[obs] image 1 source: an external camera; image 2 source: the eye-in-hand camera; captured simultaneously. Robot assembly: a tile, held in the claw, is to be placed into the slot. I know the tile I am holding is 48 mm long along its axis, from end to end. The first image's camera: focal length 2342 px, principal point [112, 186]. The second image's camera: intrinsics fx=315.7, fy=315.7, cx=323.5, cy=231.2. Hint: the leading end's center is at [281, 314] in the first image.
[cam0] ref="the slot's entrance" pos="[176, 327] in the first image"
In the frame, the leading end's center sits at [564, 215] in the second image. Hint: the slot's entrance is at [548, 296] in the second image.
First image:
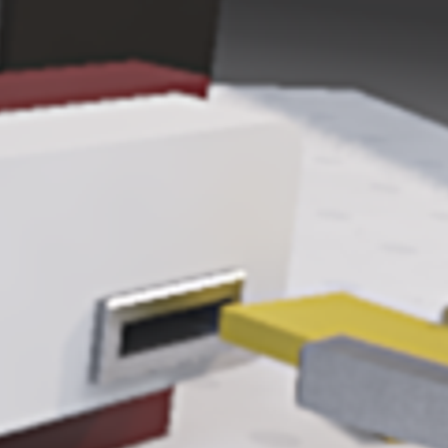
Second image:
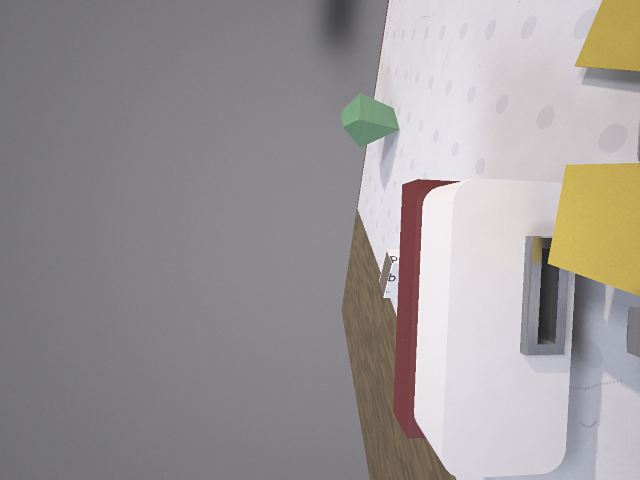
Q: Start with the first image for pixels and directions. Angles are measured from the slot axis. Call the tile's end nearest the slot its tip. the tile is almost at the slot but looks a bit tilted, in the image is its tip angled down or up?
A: its tip is angled up.
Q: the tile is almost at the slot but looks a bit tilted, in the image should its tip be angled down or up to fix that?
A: its tip should be angled down.
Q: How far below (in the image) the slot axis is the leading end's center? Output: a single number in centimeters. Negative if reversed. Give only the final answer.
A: -0.80
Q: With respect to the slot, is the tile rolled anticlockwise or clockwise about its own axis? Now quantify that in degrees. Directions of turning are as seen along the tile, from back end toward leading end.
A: 0.0 degrees
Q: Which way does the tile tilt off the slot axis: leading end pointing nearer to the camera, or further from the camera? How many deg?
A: Further, 8.6 degrees
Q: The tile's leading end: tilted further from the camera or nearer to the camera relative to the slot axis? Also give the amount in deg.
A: Further, 8.6 degrees
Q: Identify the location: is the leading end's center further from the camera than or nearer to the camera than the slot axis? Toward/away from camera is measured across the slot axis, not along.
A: Further
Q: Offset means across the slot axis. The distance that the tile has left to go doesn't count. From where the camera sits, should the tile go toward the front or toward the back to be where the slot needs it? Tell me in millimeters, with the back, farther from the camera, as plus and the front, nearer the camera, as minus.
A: -27.6 mm
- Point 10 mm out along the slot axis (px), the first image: [220, 340]
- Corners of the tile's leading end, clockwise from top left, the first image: [221, 306], [341, 289], [337, 321], [217, 339]
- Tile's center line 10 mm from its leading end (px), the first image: [319, 327]
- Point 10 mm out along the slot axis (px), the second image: [573, 303]
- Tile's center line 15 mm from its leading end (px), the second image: [607, 222]
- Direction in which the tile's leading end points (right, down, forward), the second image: [-0.10, -0.18, 0.98]
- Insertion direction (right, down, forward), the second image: [-0.11, -0.03, 0.99]
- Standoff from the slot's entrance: 0.41 cm
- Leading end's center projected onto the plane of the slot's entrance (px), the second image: [554, 215]
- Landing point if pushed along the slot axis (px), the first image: [263, 309]
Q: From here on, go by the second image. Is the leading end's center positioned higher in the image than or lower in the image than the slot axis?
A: Higher
